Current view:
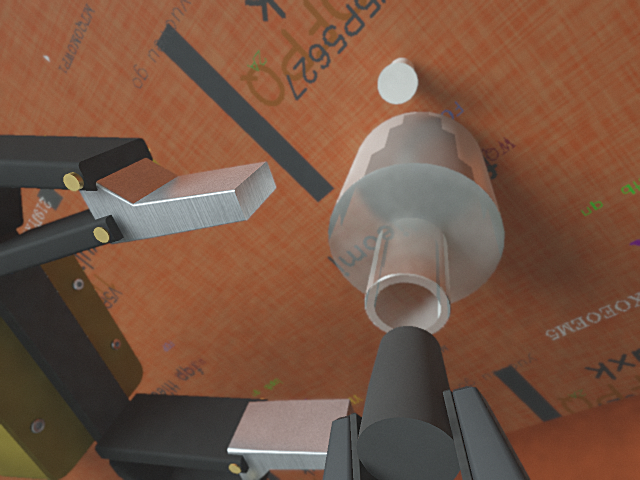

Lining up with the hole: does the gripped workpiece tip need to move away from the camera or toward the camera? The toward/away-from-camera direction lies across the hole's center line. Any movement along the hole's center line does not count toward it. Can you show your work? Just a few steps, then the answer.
Tip at [409, 351], hole at [406, 308]
Gap along the axis ≈ 17.1 mm
Pushed straight in, it lands at [411, 313]
Its miss has a component of 4.7 px away from the camera
Scale that way ≈ 2.2 px/mm
Offset = 4.7 / 2.2 = 2.1 mm
=> toward
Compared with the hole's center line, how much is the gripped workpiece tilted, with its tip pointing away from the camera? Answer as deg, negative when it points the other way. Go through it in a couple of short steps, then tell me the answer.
Tip at [409, 351]
30 mm back along its center line: [408, 431]
If it were straight, that would be at [404, 443]
The difference has a component of 10.8 px toward the camera
At about 2.4 px/mm, that's 10.8 / 2.4 = 4.5 mm
Its back end leans asin(4.5 / 30) = 9° that way, so its tip points away from the camera
=> 9
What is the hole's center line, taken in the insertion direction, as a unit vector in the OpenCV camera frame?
[0.23, -0.53, 0.82]
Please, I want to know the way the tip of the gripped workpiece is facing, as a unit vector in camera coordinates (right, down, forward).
[0.22, -0.40, 0.89]
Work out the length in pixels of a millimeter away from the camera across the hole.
2.2
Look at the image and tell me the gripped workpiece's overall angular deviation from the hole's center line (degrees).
9°
